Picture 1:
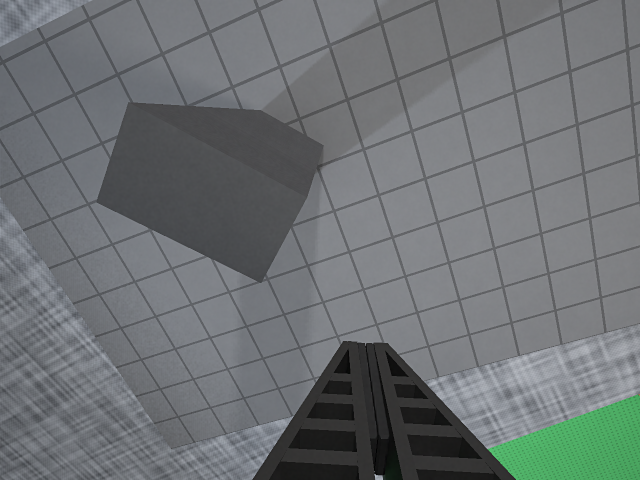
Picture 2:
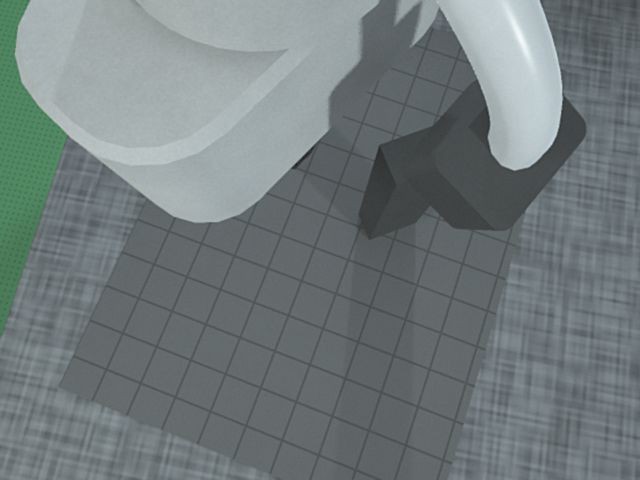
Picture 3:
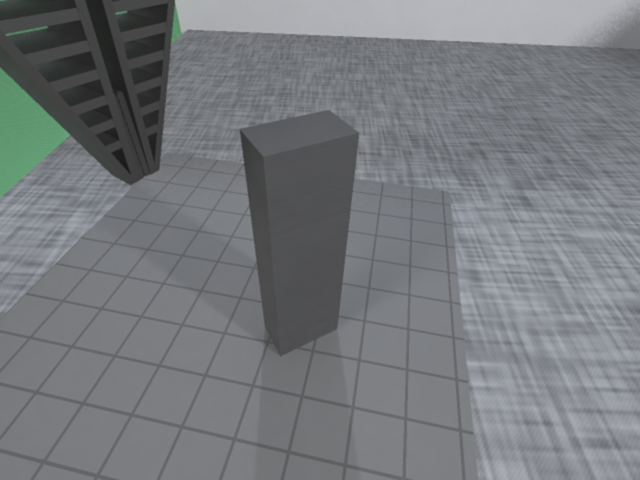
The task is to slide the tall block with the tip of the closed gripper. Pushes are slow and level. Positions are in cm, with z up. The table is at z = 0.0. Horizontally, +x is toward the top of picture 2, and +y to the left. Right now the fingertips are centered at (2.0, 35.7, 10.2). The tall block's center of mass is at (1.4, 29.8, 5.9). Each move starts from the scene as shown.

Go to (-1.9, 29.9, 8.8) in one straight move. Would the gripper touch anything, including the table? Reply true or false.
true

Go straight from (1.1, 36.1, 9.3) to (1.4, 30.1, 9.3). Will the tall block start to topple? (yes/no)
yes

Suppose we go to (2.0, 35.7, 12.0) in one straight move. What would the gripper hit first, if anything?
Nothing

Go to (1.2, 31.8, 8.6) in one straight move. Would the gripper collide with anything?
Yes

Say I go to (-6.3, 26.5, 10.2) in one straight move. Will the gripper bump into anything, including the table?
No.
